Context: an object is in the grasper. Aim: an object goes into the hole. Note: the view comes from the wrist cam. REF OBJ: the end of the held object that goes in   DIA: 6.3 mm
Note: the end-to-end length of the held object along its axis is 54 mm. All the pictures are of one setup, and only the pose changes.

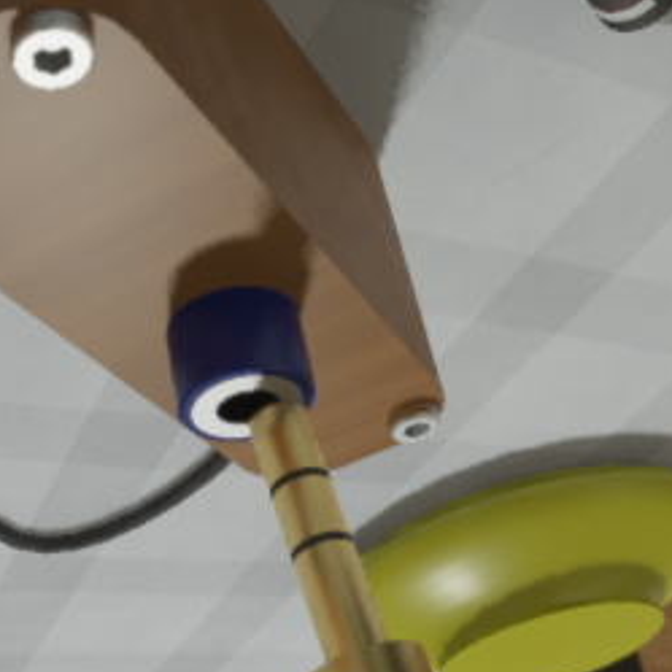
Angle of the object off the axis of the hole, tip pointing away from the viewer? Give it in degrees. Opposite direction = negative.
+2

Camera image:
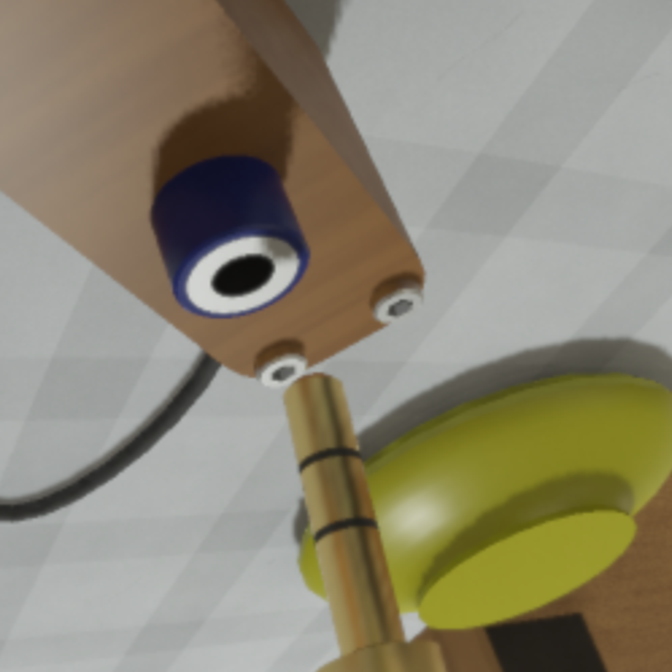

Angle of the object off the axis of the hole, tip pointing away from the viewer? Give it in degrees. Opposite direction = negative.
-2

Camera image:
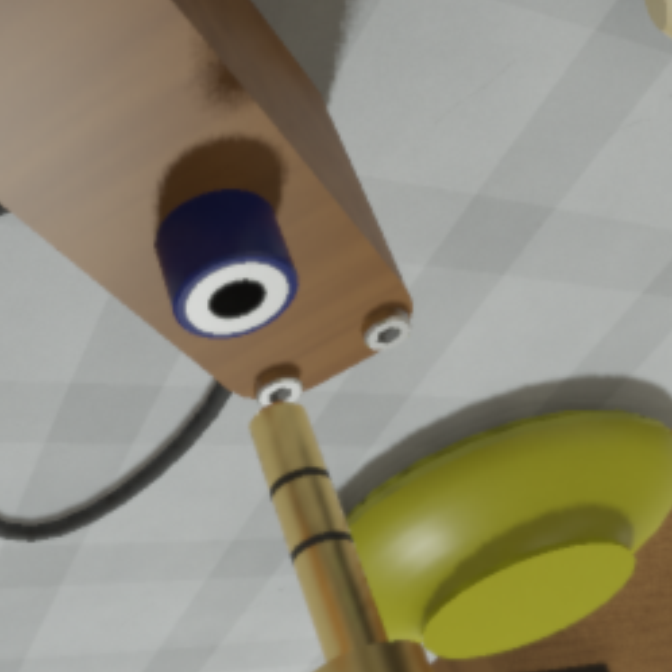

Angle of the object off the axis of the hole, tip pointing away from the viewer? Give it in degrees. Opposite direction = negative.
0

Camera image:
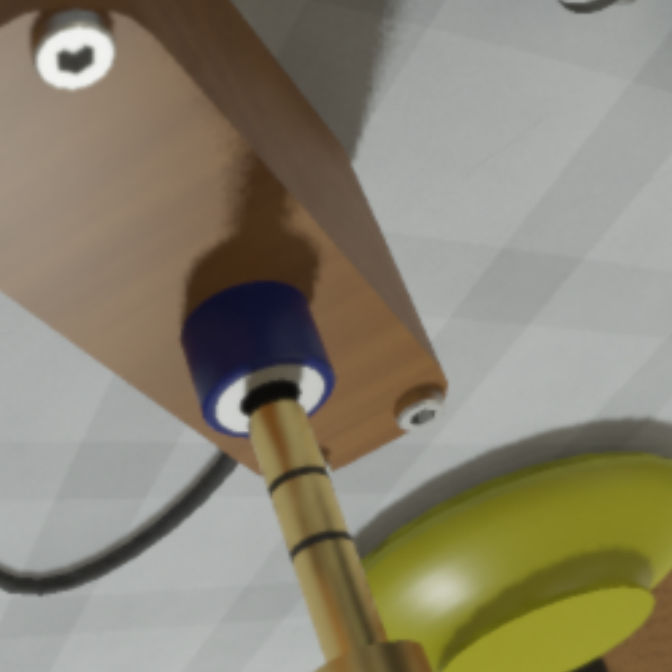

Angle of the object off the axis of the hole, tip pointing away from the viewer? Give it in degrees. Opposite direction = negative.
0

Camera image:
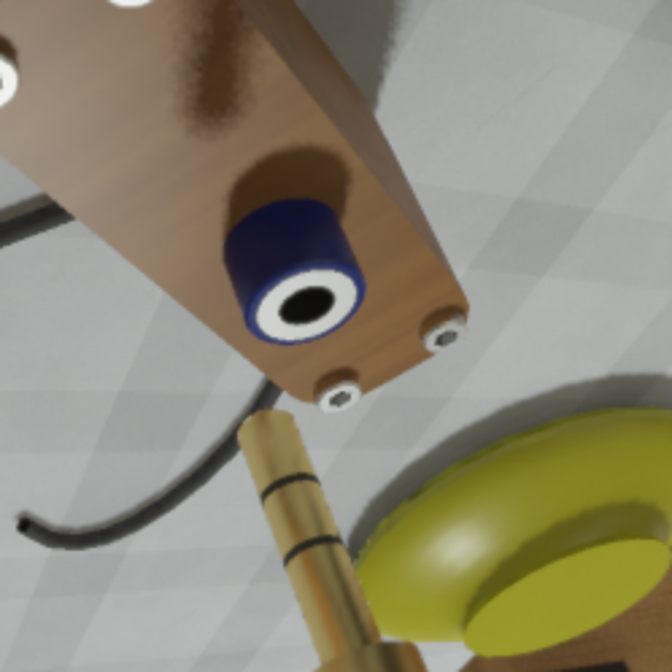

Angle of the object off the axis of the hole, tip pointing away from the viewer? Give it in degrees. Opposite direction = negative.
0

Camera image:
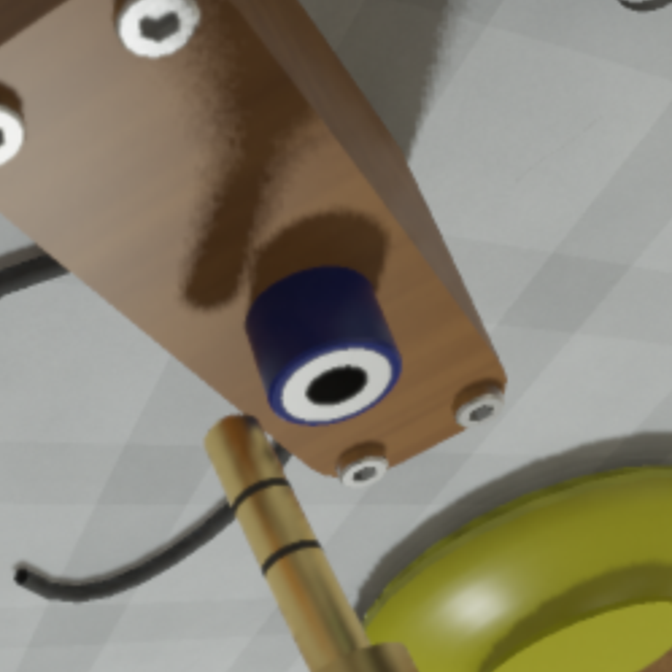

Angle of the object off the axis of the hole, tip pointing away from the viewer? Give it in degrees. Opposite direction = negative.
-3

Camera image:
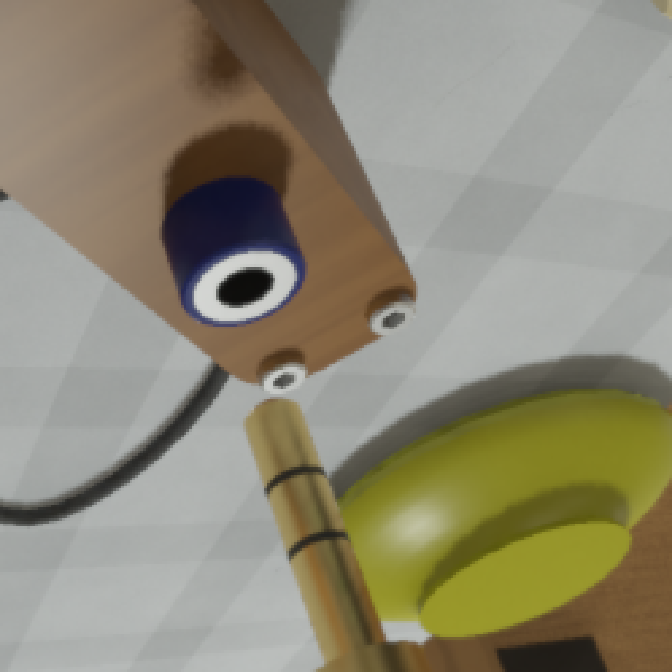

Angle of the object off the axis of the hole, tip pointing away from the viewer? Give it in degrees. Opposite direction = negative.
0

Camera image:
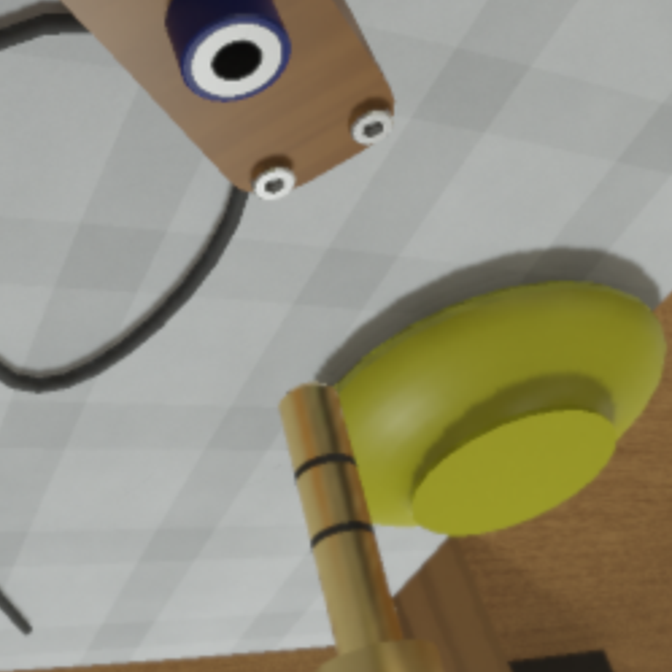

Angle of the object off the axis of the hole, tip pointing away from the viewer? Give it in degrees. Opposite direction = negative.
-2
